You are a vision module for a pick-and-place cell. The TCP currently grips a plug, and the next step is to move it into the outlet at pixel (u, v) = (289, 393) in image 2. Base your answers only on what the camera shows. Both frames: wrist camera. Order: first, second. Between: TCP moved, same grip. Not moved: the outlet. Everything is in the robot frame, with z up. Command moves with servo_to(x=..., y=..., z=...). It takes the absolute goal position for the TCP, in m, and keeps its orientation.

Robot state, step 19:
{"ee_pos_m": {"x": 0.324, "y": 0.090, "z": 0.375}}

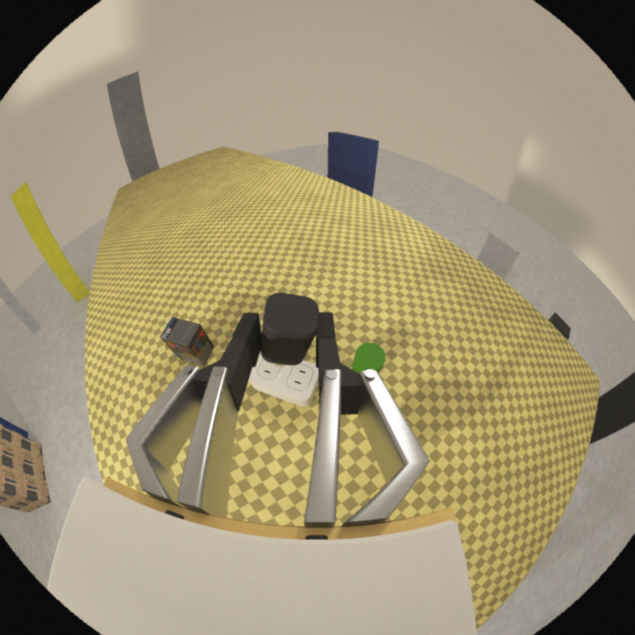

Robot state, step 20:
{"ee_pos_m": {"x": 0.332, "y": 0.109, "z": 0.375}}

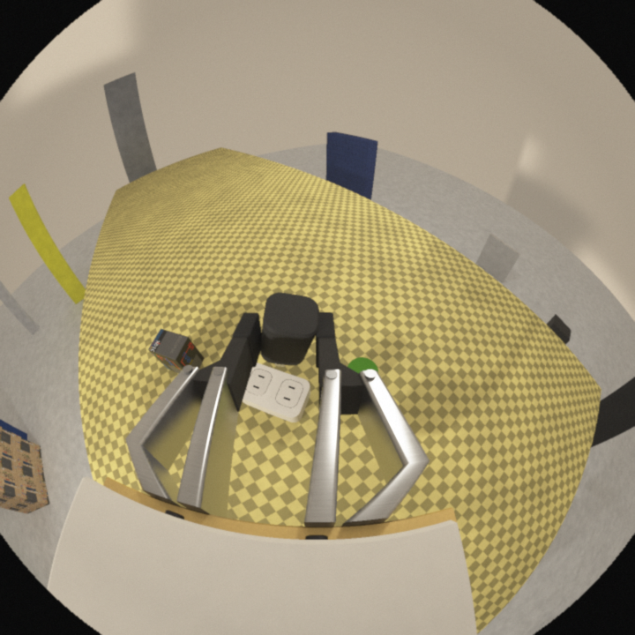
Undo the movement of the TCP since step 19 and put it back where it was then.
servo_to(x=0.324, y=0.090, z=0.375)
